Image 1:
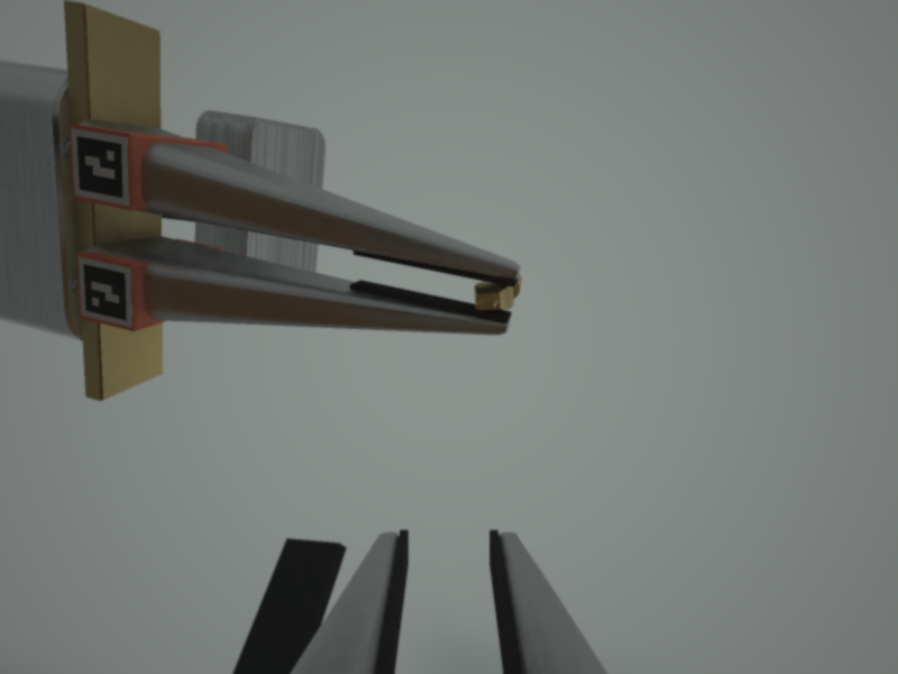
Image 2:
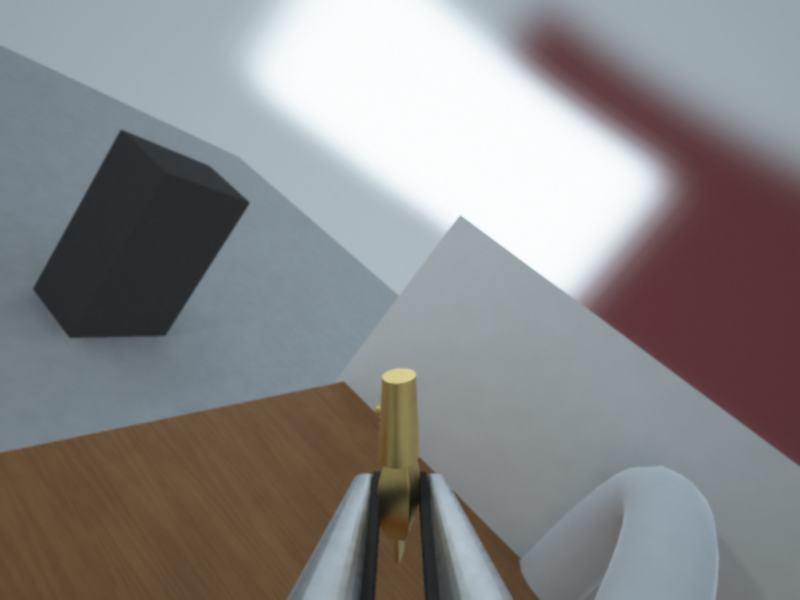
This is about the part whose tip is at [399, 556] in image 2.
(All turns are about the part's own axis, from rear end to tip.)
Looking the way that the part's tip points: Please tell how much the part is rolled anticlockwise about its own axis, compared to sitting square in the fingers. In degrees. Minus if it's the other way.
-15
